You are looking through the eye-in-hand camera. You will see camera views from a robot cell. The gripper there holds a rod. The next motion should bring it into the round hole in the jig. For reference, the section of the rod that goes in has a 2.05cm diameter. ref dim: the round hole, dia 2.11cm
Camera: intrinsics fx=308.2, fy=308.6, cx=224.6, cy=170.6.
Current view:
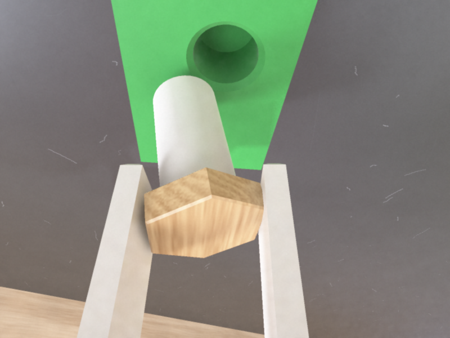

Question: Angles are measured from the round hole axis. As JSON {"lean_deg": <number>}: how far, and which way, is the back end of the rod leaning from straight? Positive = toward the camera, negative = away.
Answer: {"lean_deg": 1.7}
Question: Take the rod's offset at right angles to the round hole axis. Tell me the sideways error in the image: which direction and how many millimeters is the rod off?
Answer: Left, 12.7 mm
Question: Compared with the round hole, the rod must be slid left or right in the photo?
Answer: Right
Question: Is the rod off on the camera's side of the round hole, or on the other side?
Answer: the other side
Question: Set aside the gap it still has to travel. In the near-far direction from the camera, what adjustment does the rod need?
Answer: Move it nearer the camera.
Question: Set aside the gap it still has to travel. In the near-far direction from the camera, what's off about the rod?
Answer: It's too far from the camera.
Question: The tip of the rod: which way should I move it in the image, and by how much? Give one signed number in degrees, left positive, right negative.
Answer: -11.2°
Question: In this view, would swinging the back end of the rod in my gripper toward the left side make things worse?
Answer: No
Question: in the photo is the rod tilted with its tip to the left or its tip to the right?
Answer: left
